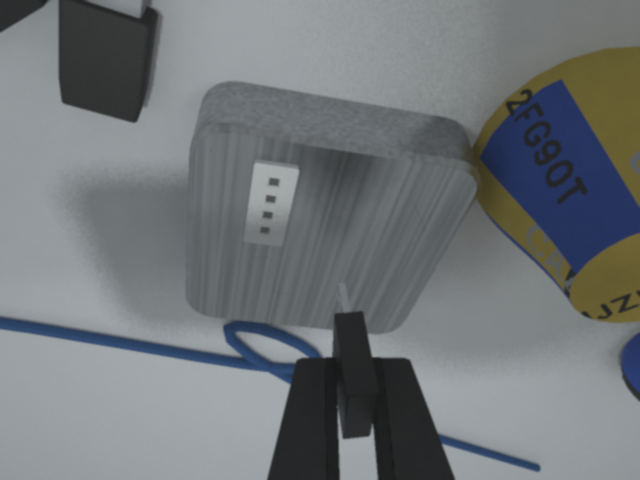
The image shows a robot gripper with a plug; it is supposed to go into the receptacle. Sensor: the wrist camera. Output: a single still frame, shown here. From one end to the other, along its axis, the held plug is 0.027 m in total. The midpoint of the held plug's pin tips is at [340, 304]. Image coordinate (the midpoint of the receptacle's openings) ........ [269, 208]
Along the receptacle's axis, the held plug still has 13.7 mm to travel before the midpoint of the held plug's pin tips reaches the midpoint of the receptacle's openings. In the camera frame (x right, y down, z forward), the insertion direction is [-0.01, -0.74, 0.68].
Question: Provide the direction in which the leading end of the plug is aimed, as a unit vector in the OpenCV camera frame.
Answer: [-0.11, -0.75, 0.65]
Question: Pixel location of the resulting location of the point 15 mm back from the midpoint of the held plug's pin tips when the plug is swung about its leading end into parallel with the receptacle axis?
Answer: [343, 361]
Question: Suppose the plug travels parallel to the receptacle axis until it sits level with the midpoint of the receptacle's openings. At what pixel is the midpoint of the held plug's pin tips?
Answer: [338, 260]
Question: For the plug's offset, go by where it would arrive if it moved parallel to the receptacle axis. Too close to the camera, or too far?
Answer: Too far.
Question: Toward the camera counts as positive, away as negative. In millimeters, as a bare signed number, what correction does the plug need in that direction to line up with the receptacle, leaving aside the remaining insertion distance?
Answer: 17.8
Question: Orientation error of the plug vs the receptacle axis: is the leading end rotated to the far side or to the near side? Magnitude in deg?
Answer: 1° to the near side
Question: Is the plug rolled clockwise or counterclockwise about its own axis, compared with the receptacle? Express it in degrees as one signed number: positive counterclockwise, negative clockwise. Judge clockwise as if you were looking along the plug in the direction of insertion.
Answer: 11
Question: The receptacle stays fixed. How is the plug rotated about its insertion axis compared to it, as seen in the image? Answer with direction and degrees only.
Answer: counterclockwise 11 degrees
